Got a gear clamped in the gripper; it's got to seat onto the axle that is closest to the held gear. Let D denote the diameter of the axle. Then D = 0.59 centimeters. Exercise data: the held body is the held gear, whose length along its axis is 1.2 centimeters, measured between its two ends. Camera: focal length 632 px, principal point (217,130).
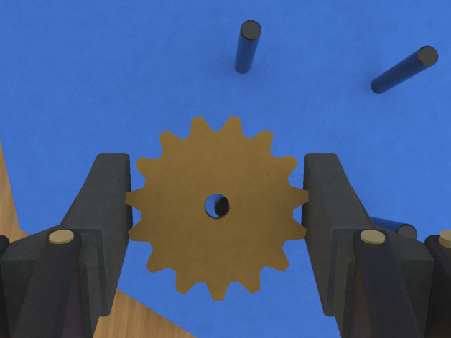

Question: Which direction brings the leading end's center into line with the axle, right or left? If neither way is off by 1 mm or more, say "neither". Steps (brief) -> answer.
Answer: Leading end at (217,205), axle at (225,207)
Gap along the axis ≈ 2.5 mm
Pushed straight on, it lands at (217,205)
Its miss has a component of 8.1 px left
Scale that way ≈ 3.7 px/mm
Offset = 8.1 / 3.7 = 2.2 mm
=> Right
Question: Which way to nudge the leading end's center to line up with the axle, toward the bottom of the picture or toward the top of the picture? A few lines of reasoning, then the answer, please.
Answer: Leading end at (217,205), axle at (225,207)
Gap along the axis ≈ 2.5 mm
Pushed straight on, it lands at (217,205)
Its miss has a component of 2.7 px toward the top of the picture
Scale that way ≈ 3.73 px/mm
Offset = 2.7 / 3.73 = 0.7 mm
=> Down
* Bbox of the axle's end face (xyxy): [215, 198, 234, 217]
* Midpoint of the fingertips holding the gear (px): (217,190)
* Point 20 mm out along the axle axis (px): (226,210)
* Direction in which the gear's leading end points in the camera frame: [0.00, 0.10, 1.00]
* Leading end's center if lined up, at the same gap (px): (225,208)
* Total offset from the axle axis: 2.3 mm
